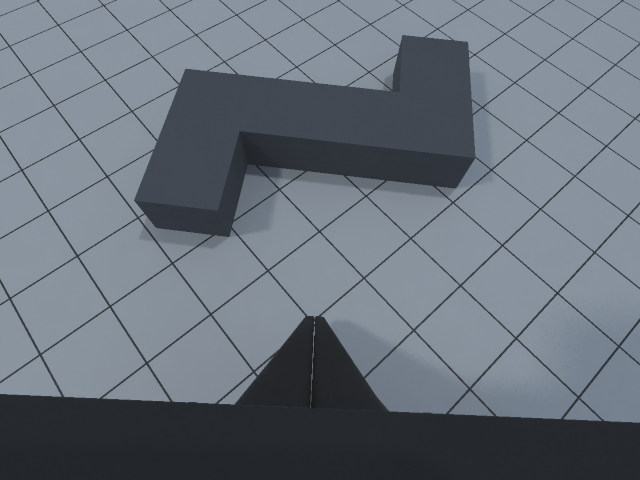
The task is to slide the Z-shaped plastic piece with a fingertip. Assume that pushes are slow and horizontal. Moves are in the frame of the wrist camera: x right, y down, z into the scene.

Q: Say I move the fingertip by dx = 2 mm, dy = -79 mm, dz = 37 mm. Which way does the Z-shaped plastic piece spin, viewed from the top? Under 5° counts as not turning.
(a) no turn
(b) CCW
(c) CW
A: a

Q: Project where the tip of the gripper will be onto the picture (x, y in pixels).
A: [320, 109]

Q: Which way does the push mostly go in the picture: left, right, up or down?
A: up

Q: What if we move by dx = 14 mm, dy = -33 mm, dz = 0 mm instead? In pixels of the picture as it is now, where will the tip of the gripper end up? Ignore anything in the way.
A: [360, 216]

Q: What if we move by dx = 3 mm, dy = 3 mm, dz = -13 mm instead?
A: [324, 343]
